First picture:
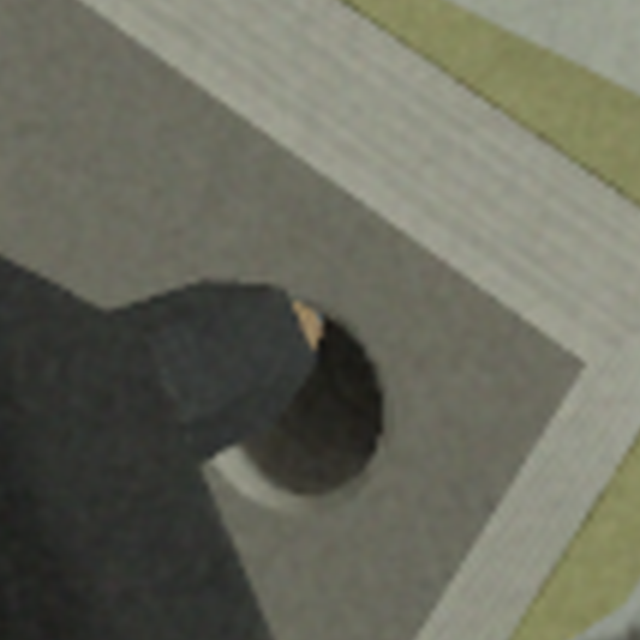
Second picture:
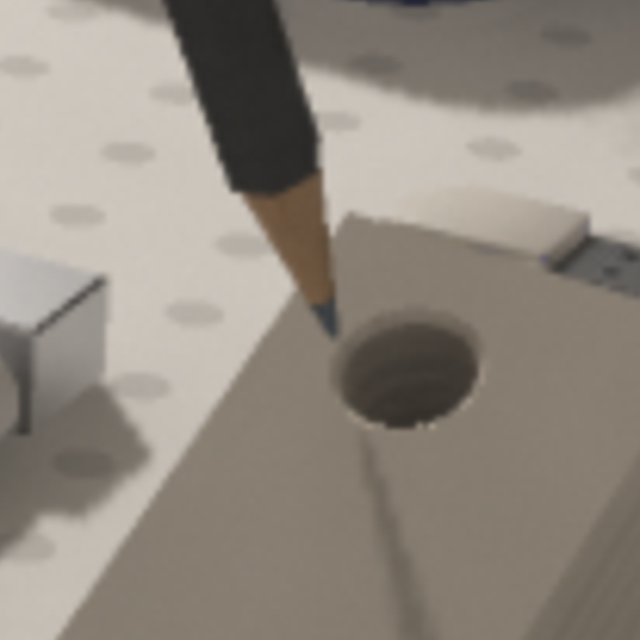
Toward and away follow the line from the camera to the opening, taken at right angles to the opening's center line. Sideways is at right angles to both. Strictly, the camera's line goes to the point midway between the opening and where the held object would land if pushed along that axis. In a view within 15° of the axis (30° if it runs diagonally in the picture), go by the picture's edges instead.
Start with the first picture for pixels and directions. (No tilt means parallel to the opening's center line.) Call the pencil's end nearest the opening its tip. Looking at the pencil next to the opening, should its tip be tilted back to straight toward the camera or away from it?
Its tip should be tilted back toward the camera.

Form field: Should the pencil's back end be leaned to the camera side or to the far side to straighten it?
The back end should be leaned 13° to the far side.

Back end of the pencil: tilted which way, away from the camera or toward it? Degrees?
Toward the camera, 13°

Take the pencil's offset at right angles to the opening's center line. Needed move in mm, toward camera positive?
-5.2 mm

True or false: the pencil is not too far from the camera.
True

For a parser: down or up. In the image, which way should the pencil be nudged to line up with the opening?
down

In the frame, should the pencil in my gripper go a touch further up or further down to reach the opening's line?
down

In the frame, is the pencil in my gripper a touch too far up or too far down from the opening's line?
up
